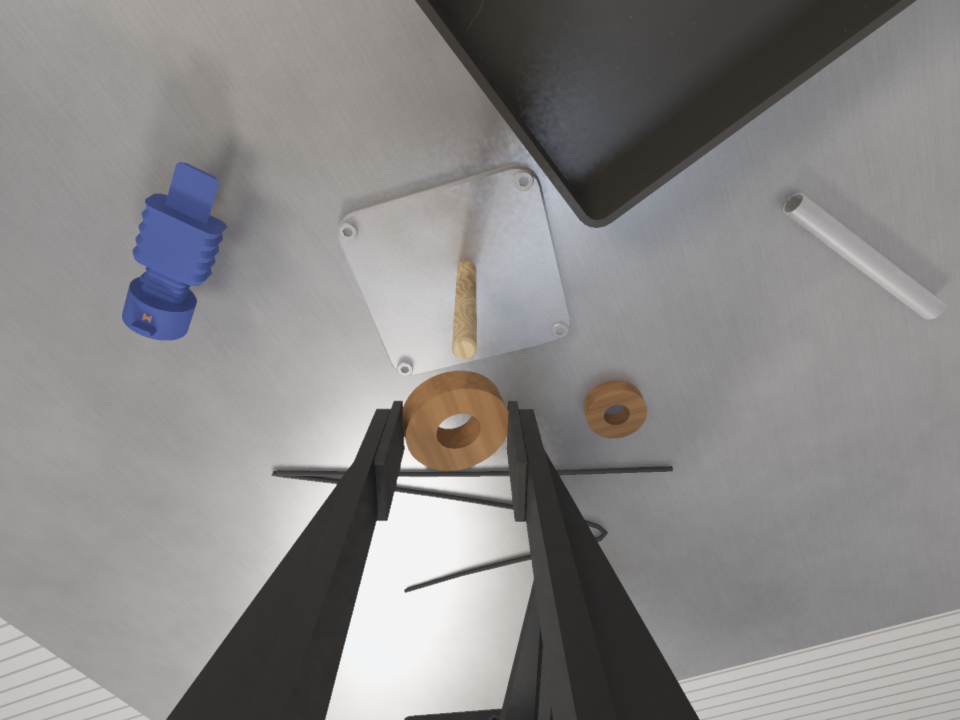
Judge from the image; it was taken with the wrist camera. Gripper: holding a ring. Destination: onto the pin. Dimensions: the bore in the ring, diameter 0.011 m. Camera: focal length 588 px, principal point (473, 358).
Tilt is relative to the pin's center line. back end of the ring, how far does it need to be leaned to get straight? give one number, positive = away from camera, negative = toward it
-3°

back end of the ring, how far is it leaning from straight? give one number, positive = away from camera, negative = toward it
+3°

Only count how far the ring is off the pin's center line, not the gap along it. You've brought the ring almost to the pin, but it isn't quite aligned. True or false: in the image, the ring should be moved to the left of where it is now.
False

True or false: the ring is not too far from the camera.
False

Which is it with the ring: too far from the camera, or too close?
Too far from the camera, 2.3 mm.

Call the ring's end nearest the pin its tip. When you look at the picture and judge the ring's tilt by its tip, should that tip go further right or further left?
The tip should go further right.

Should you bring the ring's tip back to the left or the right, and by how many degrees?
The right, 14°

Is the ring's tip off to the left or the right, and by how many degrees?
The left, 14°
